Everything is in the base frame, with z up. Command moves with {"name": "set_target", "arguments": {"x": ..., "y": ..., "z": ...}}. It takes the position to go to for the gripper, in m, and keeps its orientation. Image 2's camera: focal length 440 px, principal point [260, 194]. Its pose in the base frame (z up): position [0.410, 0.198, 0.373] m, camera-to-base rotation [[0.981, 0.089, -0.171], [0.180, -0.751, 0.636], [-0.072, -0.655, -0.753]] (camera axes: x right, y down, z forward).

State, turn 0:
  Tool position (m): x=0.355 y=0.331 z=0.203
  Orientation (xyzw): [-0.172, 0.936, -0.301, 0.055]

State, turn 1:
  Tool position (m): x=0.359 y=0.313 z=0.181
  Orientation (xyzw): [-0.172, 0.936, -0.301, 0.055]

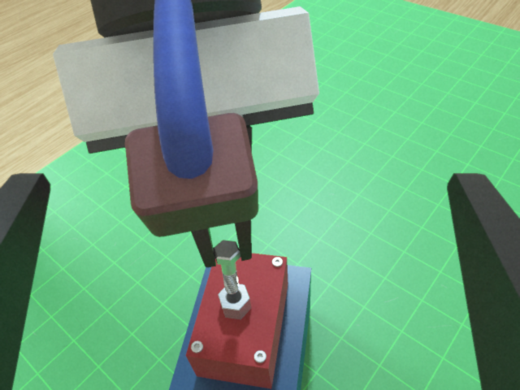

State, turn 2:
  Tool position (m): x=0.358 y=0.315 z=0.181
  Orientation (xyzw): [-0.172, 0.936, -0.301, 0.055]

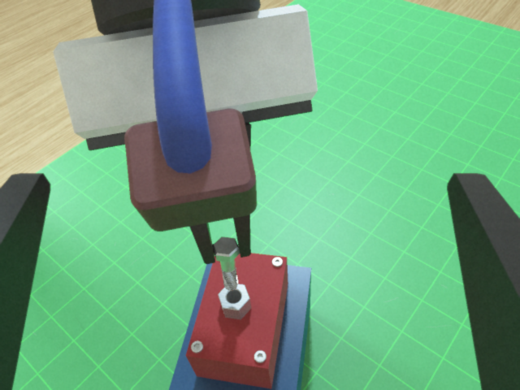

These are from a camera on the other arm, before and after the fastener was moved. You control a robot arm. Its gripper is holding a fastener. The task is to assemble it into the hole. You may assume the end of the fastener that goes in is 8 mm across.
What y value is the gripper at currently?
0.315
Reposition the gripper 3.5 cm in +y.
{"name": "set_target", "arguments": {"x": 0.358, "y": 0.350, "z": 0.181}}
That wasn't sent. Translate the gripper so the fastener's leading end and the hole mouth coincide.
{"name": "set_target", "arguments": {"x": 0.358, "y": 0.315, "z": 0.169}}
